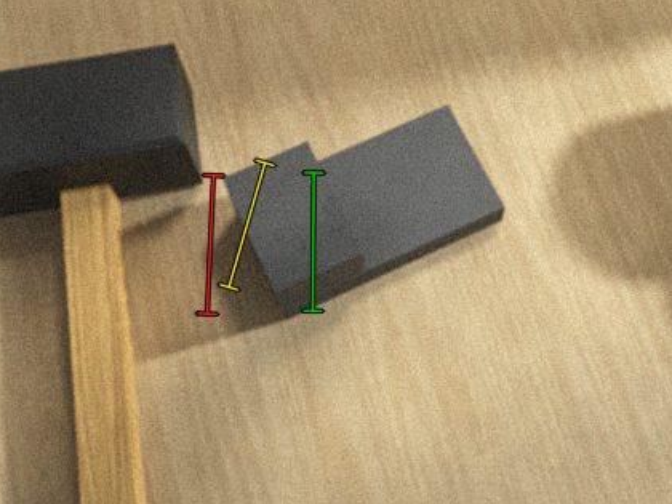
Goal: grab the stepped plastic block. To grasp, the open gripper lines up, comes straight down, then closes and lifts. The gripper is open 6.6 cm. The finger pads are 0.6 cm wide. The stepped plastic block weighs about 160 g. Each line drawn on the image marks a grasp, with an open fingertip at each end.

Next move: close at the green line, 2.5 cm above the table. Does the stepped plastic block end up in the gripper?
No
